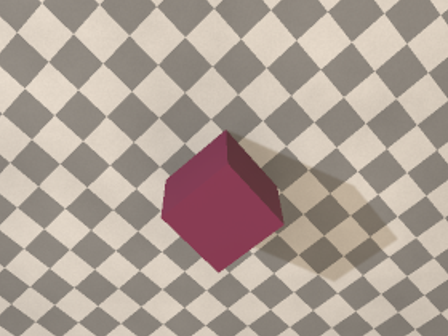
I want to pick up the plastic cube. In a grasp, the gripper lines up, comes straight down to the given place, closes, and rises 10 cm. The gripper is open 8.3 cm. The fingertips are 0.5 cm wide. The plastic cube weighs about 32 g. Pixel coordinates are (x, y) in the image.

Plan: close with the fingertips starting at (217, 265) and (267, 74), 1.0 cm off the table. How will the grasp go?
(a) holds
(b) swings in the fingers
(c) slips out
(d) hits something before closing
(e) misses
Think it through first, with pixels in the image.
Way in: clear.
The fingers overlap it by 2.3 cm from their tips.
Width at the pads: 4.1 cm
Once gripped, the pads press on it about 15° from head-on.
Weight: about 32 g
Center of mass: (222, 201), 0.7 cm horizontally from the middle of where it's gripped
The pads can hold that.
Answer: a
